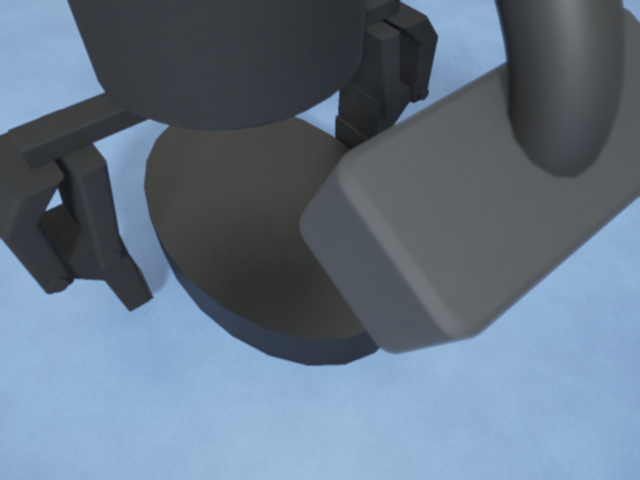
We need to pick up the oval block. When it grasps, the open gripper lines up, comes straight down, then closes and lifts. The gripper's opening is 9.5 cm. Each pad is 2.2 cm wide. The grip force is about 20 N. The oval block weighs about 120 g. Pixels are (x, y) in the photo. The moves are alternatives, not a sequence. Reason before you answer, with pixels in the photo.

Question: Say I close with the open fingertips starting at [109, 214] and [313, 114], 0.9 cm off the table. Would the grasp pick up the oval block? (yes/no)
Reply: Way in: clear.
The fingers overlap it by 0.9 cm from their tips.
Width at the pads: 7.1 cm
Once gripped, the pads press on it about 15° from head-on.
Weight: about 120 g
Center of mass: [271, 215], 3.8 cm horizontally from the middle of where it's gripped
The pads can hold that.
Answer: yes

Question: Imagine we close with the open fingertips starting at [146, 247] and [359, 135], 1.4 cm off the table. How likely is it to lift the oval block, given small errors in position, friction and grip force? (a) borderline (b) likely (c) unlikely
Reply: Way in: clear.
The fingers overlap it by 0.3 cm from their tips.
Width at the pads: 7.9 cm
Once gripped, the pads press on it head-on.
Weight: about 120 g
Center of mass: [271, 215], 1.0 cm horizontally from the middle of where it's gripped
The pads can hold that.
Answer: b

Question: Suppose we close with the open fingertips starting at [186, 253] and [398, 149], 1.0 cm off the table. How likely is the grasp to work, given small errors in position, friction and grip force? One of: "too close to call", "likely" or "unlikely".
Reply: Way in: a finger hits the oval block at [165, 220].
Answer: unlikely

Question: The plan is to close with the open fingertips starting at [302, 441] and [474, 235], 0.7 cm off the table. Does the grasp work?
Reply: Way in: clear.
The fingers overlap it by 1.1 cm from their tips.
They meet a corner or a slope.
That's too steep for friction to hold.
Answer: No

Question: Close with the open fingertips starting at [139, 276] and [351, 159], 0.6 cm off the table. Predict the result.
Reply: Way in: clear.
The fingers overlap it by 1.1 cm from their tips.
Width at the pads: 7.9 cm
Once gripped, the pads press on it head-on.
Weight: about 120 g
Center of mass: [271, 215], 0.7 cm horizontally from the middle of where it's gripped
The pads can hold that.
Answer: It's held firmly, and lifts cleanly.

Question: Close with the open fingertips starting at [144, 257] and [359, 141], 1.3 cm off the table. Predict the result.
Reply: Way in: clear.
The fingers overlap it by 0.4 cm from their tips.
Width at the pads: 7.9 cm
Once gripped, the pads press on it head-on.
Weight: about 120 g
Center of mass: [271, 215], 0.7 cm horizontally from the middle of where it's gripped
The pads can hold that.
Answer: It's held firmly, and lifts cleanly.
